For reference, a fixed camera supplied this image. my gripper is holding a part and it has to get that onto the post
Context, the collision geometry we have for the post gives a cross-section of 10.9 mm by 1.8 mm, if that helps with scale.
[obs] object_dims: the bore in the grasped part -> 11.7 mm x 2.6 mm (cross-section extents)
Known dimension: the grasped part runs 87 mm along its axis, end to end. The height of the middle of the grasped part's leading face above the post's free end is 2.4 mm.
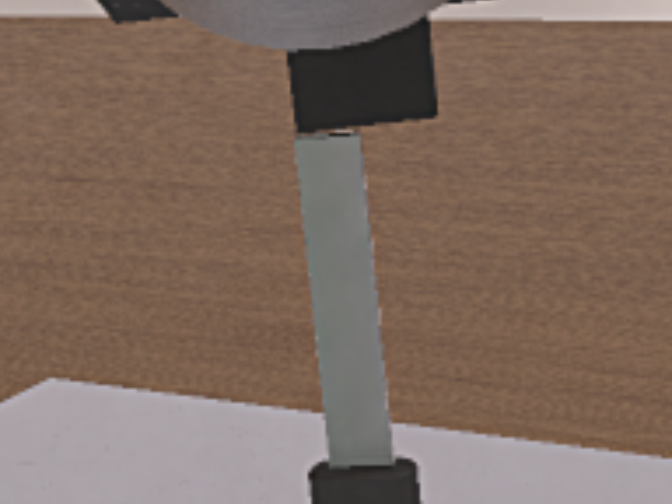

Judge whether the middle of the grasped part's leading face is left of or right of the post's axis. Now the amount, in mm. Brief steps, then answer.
Leading end at (367, 116), post at (327, 133)
Gap along the axis ≈ 2.4 mm
Pushed straight on, it lands at (368, 131)
Its miss has a component of 41.9 px right
Scale that way ≈ 6.22 px/mm
Offset = 41.9 / 6.22 = 6.7 mm
=> Right, 6.7 mm
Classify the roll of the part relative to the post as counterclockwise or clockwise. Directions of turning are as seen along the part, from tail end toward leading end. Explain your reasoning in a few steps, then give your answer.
Across its leading end, its midline runs from (297, 125) to (438, 108)
Matched to the post, that would run from (298, 123) to (437, 110)
So it's rolled about 8° counterclockwise
=> Counterclockwise
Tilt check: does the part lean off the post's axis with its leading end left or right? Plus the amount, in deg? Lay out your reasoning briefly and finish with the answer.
Leading end at (367, 116)
10 mm back along its center line: (360, 56)
If it were straight, that would be at (361, 56)
The difference has a component of 0.8 px left
At about 6.3 px/mm, that's 0.8 / 6.3 = 0.1 mm
Its tail end leans asin(0.1 / 10) = 1° that way, so its leading end points right
=> Right, 1 deg
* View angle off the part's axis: 77 deg
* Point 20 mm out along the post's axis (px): (314, 13)
